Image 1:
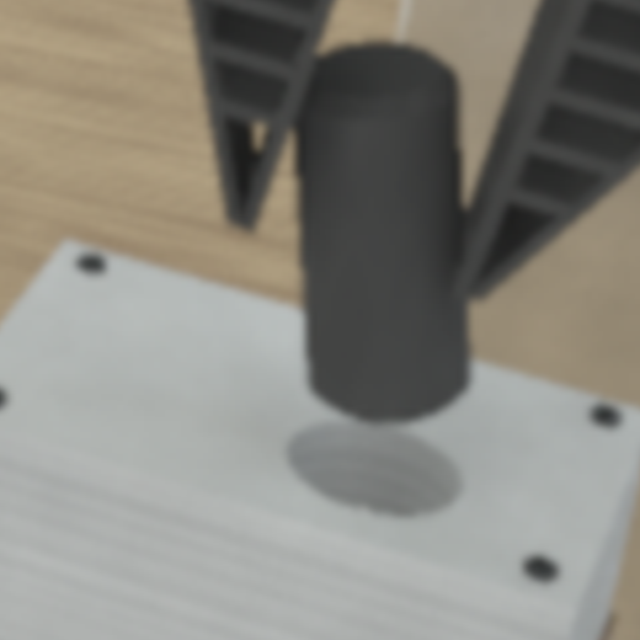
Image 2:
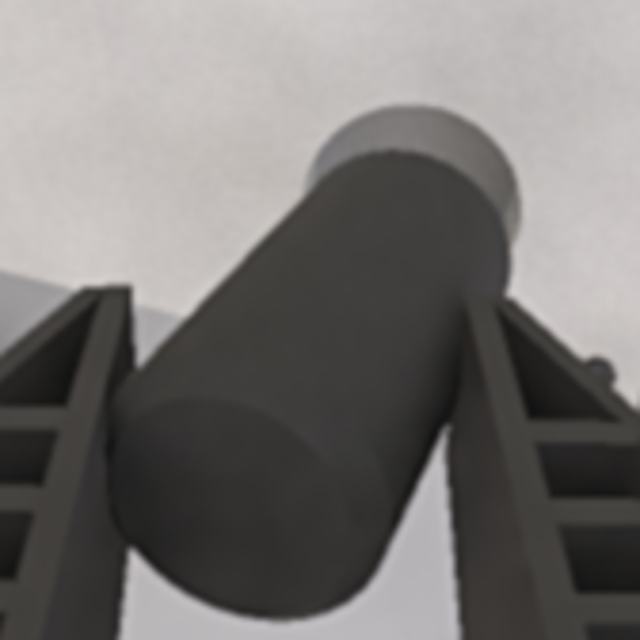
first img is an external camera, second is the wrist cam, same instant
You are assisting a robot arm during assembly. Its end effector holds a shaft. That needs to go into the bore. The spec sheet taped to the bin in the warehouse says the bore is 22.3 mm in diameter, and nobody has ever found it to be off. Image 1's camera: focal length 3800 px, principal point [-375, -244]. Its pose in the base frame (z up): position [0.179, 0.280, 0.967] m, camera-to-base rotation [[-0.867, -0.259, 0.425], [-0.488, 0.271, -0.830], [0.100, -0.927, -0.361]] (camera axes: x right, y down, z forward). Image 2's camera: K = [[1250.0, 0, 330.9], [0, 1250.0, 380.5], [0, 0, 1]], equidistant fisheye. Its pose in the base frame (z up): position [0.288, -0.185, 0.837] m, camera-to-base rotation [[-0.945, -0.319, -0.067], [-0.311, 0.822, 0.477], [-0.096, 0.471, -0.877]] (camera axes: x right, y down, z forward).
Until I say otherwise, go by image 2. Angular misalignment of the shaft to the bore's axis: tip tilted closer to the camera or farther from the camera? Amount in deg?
closer, 2°
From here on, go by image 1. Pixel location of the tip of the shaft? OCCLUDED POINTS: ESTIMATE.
[389, 390]
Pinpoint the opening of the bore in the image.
[374, 467]
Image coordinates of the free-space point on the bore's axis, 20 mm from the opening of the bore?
[401, 330]
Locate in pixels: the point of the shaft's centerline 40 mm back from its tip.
[375, 102]
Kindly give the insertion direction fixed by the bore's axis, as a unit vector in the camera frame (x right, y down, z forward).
[-0.10, 0.93, 0.36]
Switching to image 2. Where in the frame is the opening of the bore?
[411, 210]
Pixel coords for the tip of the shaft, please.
[407, 248]
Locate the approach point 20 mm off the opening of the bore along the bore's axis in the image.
[402, 291]
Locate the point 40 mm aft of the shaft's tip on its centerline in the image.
[252, 474]
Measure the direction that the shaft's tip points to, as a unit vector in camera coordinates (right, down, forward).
[0.30, -0.46, 0.83]
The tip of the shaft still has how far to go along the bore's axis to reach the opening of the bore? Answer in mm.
11.0 mm
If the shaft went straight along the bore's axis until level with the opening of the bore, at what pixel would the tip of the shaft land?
[411, 207]
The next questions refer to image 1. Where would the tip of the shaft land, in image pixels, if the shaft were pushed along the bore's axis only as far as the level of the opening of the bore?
[374, 466]
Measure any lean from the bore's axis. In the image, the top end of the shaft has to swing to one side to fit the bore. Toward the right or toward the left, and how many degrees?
Toward the right, 12°
